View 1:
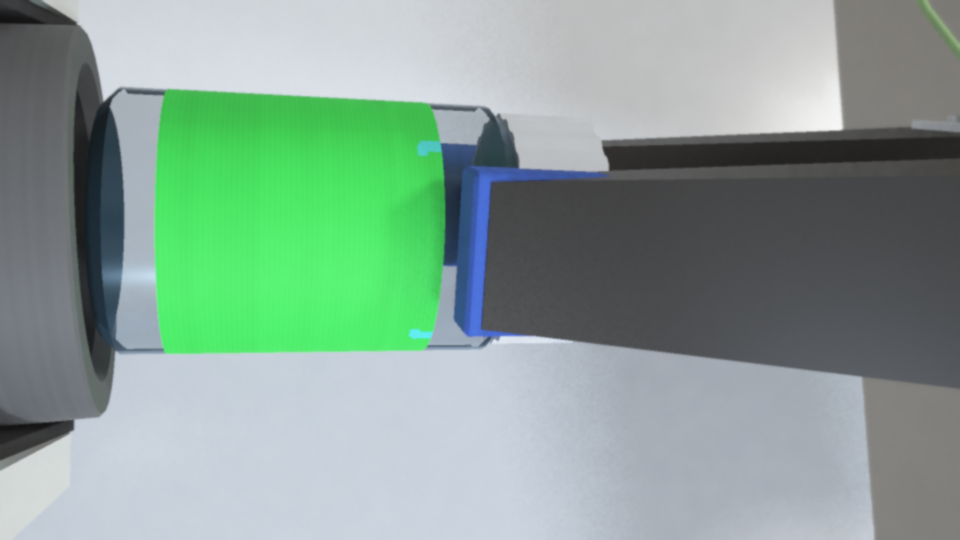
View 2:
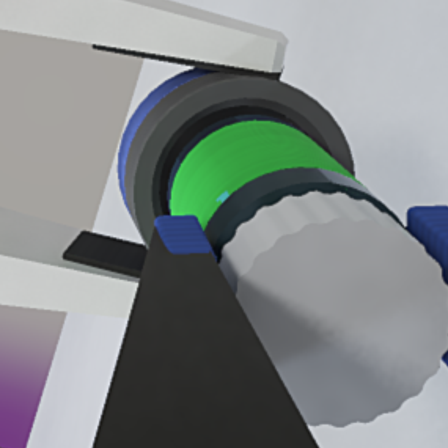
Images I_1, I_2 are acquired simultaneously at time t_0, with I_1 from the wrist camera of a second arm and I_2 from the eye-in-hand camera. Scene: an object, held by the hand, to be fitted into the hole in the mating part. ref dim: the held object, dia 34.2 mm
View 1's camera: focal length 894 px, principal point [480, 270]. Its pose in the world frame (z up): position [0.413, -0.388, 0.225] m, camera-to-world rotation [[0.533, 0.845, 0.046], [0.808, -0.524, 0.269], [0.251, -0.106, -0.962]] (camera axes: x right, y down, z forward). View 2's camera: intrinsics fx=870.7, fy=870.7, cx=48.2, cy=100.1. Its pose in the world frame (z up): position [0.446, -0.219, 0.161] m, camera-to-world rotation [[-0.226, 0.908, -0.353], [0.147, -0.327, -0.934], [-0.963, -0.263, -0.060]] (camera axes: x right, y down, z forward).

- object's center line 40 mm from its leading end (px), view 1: [415, 227]
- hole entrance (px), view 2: [244, 190]
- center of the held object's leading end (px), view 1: [107, 221]
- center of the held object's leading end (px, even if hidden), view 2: [246, 190]
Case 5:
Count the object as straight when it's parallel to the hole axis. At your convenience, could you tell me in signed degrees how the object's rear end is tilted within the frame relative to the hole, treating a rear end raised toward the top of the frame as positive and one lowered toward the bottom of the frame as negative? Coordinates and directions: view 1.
-3°
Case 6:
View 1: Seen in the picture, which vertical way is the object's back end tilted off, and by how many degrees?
Down, 3°
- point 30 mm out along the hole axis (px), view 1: [332, 218]
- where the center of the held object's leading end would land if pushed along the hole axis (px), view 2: [244, 188]
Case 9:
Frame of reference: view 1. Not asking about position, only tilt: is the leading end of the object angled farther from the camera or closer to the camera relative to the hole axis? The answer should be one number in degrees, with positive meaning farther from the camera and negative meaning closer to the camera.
+3
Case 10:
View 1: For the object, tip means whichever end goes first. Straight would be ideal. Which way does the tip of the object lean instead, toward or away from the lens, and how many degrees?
Away from the lens, 3°
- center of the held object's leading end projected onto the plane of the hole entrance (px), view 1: [96, 221]
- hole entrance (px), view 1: [96, 223]
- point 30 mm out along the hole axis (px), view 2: [290, 234]
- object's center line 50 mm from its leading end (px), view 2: [313, 288]
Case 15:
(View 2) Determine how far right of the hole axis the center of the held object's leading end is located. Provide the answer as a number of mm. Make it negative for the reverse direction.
0.0
